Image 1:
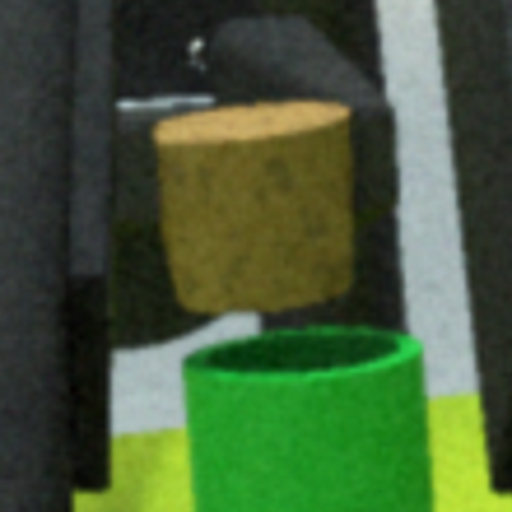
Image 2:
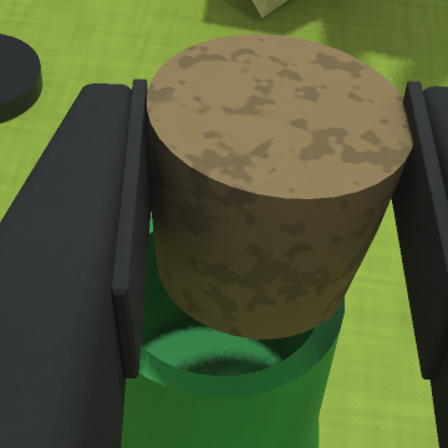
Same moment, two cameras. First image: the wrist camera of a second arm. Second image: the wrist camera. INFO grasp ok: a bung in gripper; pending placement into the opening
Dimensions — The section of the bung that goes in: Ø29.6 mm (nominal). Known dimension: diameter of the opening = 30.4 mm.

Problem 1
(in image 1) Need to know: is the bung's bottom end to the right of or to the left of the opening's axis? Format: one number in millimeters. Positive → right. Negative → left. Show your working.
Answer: Bottom at [264, 291], opening at [301, 352]
Gap along the axis ≈ 9.6 mm
Pushed straight in, it lands at [269, 353]
Its miss has a component of 31.8 px left
Scale that way ≈ 6.52 px/mm
Offset = 31.8 / 6.52 = 4.9 mm
Answer: -4.9
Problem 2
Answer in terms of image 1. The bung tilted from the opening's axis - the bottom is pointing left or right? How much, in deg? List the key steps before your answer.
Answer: Bottom at [264, 291]
20 mm back along its center line: [250, 163]
If it were straight, that would be at [254, 162]
The difference has a component of 4.1 px left
At about 6.56 px/mm, that's 4.1 / 6.56 = 0.6 mm
Its back end leans asin(0.6 / 20) = 2° that way, so its bottom points right
Answer: 2° right
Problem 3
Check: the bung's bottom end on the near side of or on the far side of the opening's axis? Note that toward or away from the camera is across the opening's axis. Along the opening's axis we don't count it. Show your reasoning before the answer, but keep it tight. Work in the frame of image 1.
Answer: Image 1: bottom at [264, 291], opening at [301, 352]
Image 2: bottom at [253, 262], opening at [219, 288]
Let g be the gap along the axis, d the offset away from image 1's camera, and s the offset to the right in image 1
s ≈ -4.9 mm
In image 1 it looks 9.8 mm out along the axis: 0.98 g + 0.2 d = 9.8
In image 2 it looks 3.9 mm out along the axis: 0.63 g - 0.75 d + 0.19 s = 3.9
Solving: g = 9.7 mm, d = 1.7 mm
Answer: far side
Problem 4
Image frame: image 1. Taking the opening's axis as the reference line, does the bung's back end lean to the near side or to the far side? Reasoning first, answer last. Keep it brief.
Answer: If it were straight, the bung would be seen about 80° from end-on
It's seen about 77° from end-on
Its back end leans 80 - 77 = 3° to the near side, so its bottom points to the far side
Answer: near side
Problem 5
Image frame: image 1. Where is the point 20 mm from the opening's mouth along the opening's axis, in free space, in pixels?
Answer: [291, 223]
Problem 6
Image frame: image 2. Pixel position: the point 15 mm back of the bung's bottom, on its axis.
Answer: [268, 181]
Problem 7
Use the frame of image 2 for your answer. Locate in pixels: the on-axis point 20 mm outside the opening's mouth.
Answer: [227, 192]
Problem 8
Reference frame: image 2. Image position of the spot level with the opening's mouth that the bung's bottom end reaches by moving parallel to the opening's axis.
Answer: [248, 306]
